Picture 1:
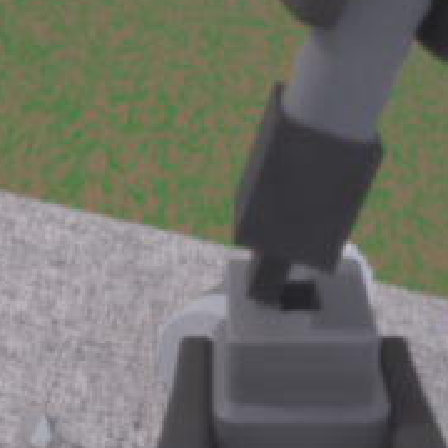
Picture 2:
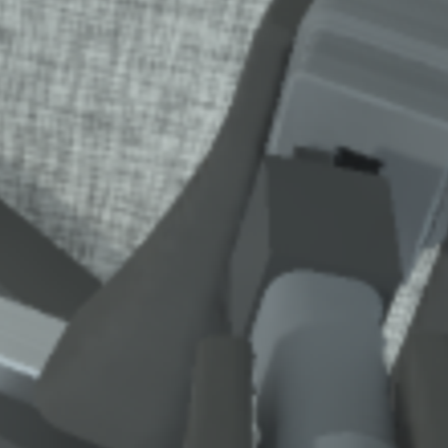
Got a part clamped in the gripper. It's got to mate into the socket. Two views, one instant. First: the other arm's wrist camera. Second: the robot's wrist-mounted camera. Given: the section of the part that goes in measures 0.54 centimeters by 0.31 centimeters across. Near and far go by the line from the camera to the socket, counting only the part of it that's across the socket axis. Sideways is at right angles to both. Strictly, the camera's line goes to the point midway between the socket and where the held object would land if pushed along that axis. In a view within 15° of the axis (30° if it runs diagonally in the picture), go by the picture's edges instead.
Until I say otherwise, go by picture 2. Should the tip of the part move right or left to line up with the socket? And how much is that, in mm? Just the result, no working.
right, 3.7 mm
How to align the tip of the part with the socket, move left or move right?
right
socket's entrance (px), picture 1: [298, 294]
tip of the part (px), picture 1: [260, 289]
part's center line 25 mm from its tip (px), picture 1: [354, 46]
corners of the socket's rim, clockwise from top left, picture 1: [277, 279], [315, 279], [320, 310], [280, 310]
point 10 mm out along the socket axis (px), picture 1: [301, 201]
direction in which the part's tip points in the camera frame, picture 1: [-0.31, 0.82, 0.48]
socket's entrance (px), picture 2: [350, 185]
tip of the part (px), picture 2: [303, 174]
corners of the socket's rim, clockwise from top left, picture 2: [337, 146], [383, 162], [363, 223], [318, 207]
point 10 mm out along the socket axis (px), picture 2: [318, 252]
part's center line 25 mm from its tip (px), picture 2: [320, 384]
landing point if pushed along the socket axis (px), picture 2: [306, 170]
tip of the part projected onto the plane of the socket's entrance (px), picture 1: [260, 295]
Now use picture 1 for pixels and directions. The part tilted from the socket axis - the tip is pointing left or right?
left
